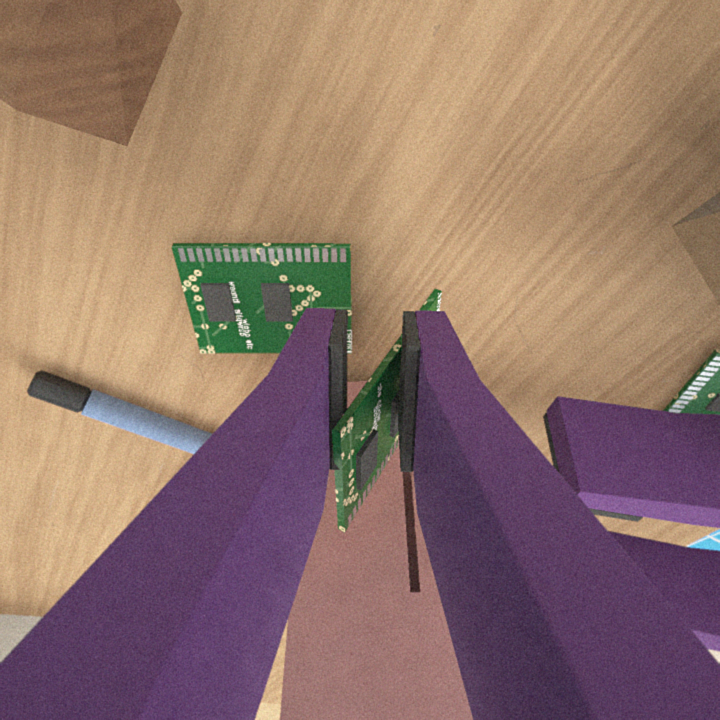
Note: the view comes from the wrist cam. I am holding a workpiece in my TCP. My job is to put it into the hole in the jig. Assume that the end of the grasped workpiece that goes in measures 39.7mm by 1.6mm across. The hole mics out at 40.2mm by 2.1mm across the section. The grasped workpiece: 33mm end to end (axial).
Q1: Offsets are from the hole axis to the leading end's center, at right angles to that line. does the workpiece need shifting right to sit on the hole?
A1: yes
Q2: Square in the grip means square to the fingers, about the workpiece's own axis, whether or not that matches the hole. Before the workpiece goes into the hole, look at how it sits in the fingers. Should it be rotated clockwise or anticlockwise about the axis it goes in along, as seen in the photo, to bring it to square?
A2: It should be rotated anticlockwise.
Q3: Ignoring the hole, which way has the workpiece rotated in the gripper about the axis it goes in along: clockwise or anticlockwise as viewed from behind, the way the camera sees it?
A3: clockwise
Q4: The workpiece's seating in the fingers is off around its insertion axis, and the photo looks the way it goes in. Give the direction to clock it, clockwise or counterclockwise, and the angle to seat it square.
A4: counterclockwise, 27°
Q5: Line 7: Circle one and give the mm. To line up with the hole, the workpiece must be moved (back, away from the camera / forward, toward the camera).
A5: Forward, toward the camera, 5.1 mm
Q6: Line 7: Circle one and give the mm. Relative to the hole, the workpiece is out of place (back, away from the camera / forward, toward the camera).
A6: Back, away from the camera, 5.1 mm
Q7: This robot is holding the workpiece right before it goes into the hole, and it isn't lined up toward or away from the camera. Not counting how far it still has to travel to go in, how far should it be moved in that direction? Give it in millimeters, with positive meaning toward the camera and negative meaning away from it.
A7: +5.1 mm
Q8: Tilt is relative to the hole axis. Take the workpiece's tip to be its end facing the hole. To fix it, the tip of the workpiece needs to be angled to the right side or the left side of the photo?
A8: It needs to be angled to the right side.
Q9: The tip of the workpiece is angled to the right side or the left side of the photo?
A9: It is angled to the left side.
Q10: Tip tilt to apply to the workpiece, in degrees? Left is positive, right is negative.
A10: -5°
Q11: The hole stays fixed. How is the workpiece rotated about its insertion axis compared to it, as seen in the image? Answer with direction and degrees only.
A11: clockwise 29 degrees
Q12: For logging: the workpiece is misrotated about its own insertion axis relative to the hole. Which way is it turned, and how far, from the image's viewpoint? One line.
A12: clockwise 29 degrees
